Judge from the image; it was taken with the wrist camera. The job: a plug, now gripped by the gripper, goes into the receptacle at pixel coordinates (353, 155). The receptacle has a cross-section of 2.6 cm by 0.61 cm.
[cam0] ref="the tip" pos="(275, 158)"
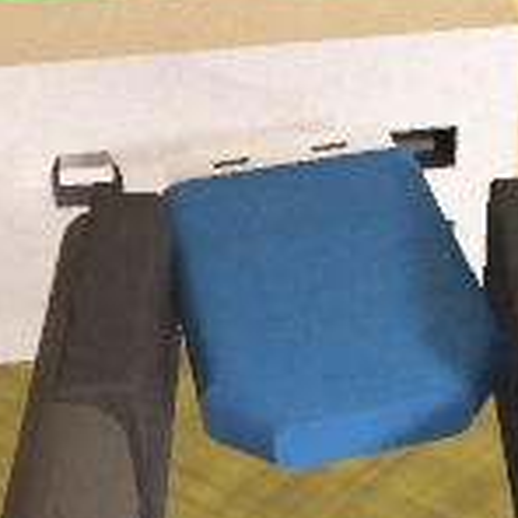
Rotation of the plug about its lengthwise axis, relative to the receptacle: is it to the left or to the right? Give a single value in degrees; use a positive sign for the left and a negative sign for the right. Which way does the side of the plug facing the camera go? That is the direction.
0
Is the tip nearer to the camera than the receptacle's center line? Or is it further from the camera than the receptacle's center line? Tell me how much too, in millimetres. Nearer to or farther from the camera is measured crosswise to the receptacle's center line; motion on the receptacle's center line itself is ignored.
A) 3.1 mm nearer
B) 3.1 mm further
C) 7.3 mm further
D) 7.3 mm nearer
D
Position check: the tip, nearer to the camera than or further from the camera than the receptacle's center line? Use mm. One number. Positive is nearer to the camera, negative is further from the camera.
7.3
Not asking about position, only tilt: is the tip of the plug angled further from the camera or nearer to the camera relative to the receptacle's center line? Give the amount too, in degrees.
1° nearer
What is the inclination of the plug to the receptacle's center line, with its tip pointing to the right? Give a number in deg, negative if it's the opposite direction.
-7
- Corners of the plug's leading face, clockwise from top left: (162, 155), (382, 121), (382, 161), (168, 196)
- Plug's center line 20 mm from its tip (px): (314, 264)
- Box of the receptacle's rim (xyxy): [247, 125, 456, 185]
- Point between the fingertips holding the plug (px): (329, 261)
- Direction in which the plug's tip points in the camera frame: [-0.26, -0.60, 0.76]
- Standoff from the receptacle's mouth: 8.1 mm
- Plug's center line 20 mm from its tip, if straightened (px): (292, 267)
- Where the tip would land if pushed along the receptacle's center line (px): (270, 120)
